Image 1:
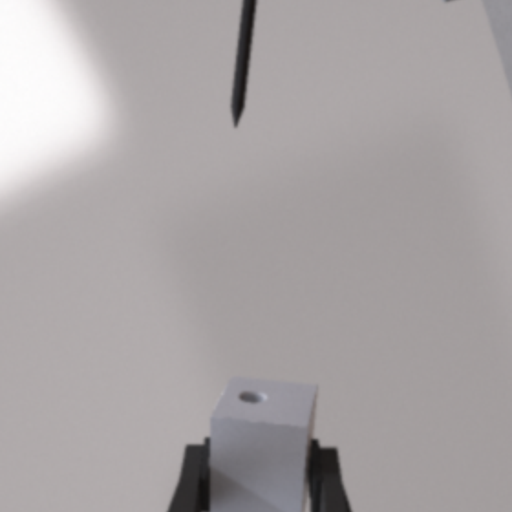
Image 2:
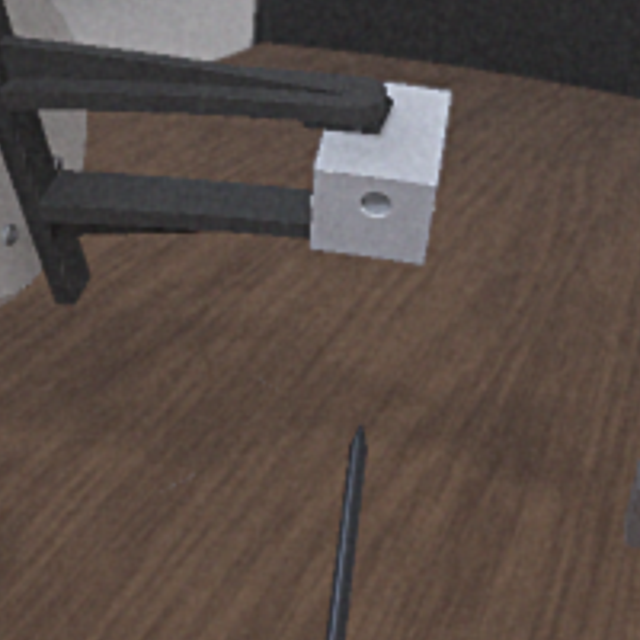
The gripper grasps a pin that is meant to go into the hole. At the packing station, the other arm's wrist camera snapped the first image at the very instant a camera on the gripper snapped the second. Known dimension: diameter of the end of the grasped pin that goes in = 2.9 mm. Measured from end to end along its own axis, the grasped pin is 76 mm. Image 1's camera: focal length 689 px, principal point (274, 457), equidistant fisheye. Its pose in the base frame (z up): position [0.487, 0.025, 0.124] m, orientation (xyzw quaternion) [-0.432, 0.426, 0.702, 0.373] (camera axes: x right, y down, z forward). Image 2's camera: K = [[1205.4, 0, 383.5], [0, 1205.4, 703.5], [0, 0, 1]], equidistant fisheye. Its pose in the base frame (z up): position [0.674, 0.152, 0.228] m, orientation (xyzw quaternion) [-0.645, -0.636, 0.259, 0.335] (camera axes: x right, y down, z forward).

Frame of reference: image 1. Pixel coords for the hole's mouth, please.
(252, 396)
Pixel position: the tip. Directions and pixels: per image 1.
(235, 127)
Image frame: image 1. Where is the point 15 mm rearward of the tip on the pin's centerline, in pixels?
(243, 56)
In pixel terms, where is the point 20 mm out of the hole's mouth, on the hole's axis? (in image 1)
(256, 310)
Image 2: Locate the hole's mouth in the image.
(375, 205)
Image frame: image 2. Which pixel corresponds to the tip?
(361, 424)
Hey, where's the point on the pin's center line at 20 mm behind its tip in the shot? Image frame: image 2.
(347, 539)
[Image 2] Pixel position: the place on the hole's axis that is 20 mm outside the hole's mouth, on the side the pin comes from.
(361, 278)
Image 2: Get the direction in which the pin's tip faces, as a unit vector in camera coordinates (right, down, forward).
[0.09, -0.92, 0.38]
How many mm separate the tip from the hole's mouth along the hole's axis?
57.7 mm
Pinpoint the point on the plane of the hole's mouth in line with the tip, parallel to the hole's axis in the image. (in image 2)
(403, 181)
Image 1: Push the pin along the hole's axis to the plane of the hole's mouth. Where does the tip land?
(227, 385)
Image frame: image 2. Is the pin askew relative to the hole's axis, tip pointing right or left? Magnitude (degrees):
2 degrees left
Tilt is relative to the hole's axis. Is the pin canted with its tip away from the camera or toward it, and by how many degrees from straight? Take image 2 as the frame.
Tip toward the camera, 3°
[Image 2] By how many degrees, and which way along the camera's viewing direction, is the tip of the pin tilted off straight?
3° toward the camera
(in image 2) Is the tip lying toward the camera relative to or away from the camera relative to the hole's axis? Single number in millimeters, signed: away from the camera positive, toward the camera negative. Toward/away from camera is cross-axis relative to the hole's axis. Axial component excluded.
-6.9
